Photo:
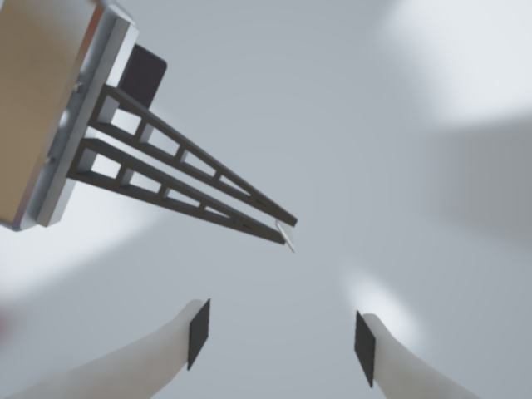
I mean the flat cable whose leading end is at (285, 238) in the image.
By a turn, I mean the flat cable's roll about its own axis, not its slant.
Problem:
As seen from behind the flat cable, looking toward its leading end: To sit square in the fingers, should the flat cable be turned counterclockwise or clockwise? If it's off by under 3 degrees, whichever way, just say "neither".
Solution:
clockwise

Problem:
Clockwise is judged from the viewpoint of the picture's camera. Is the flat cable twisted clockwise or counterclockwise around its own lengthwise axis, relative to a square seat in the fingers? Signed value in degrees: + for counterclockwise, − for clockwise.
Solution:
-30

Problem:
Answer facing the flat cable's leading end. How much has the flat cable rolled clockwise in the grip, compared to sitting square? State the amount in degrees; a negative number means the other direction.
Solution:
30
